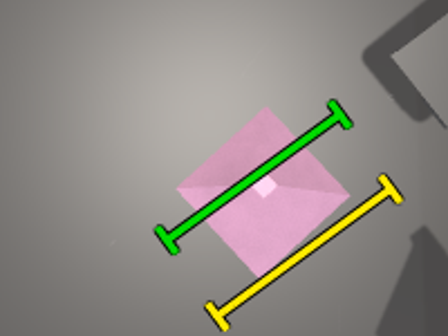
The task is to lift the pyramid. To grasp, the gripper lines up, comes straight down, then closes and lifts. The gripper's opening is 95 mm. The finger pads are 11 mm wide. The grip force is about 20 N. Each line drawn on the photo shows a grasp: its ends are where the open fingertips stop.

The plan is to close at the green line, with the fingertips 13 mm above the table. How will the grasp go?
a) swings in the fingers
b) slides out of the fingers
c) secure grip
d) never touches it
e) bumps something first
b
